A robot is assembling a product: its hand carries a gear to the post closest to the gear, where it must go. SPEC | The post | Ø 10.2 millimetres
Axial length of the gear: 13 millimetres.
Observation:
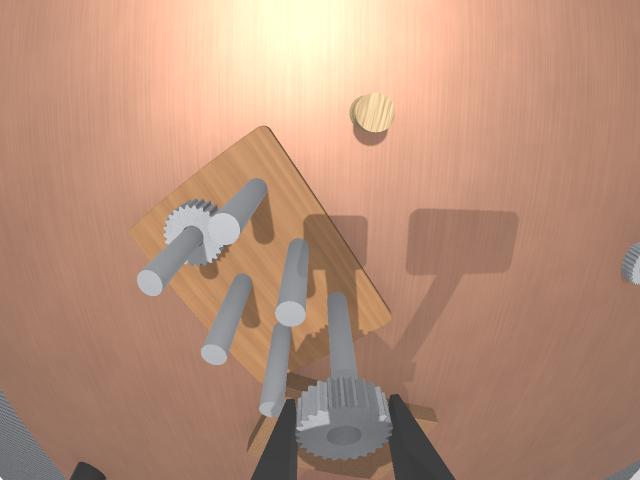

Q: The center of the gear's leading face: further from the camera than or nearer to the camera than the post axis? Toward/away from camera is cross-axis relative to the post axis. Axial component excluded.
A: Nearer
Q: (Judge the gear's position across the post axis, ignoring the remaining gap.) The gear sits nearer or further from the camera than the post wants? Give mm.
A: Nearer, 2 mm.
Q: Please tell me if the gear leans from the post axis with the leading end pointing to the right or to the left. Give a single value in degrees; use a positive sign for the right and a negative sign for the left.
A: 0
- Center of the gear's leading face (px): (341, 407)
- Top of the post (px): (344, 378)
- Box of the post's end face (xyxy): [331, 368, 357, 387]
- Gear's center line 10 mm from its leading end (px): (343, 429)
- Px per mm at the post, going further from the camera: 1.8
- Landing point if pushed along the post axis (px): (339, 374)
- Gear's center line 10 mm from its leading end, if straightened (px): (343, 429)
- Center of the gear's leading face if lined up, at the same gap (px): (348, 411)
